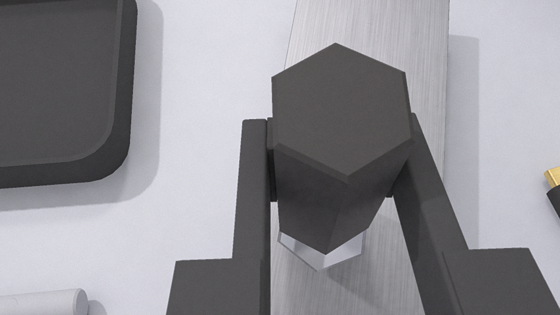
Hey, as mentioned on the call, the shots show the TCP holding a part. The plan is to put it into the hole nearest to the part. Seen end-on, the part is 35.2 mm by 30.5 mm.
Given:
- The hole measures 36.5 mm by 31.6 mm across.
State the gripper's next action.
Turn the part 11.0 degrees clockwise, as seen from its top. Move the part 1.5 mm right. Then slide it straight in.
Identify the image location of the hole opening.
[323, 223]
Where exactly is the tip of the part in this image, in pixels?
[322, 206]
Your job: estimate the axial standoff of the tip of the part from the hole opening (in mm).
20.9
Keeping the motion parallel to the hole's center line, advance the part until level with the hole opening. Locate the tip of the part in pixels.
[319, 223]
